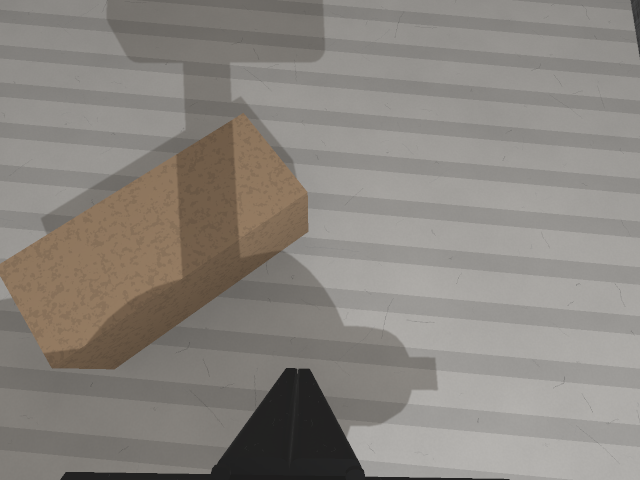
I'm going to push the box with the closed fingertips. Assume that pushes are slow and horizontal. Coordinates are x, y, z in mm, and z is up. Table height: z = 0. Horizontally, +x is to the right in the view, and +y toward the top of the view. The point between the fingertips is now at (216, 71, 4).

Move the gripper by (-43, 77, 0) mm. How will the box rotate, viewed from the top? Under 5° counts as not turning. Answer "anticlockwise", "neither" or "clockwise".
anticlockwise
